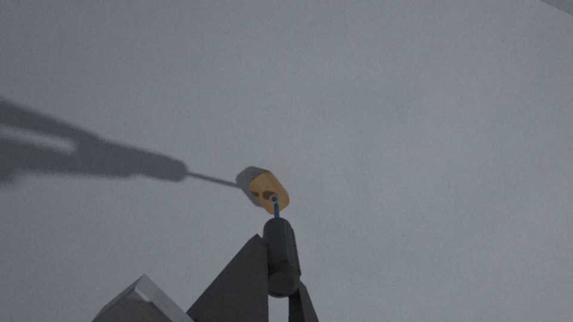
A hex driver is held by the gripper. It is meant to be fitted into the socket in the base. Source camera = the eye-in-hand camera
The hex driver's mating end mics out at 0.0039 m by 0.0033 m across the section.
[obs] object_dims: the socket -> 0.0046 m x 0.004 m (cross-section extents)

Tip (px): (276,204)
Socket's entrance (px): (274,199)
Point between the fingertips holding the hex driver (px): (278,261)
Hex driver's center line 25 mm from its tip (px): (276,216)
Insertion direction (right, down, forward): [-0.03, -0.21, 0.98]
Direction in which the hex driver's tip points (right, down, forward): [-0.05, -0.20, 0.98]
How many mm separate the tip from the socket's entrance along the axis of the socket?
Hard to tell at this size: about 0 to 28 mm. A closer look would help.
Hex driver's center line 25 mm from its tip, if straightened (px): (276,216)
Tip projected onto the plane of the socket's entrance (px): (276,201)
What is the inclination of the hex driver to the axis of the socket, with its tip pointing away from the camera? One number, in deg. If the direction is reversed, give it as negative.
0
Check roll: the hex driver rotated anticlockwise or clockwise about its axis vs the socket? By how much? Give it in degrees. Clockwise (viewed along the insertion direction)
Can't tell exactly from this view: probably between 36° clockwise and 15° anticlockwise. I'd look again from closer, or from another side.
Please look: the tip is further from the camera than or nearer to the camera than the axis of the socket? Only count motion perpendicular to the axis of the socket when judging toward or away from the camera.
Further
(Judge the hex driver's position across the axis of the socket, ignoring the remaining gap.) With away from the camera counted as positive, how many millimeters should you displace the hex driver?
-2 mm
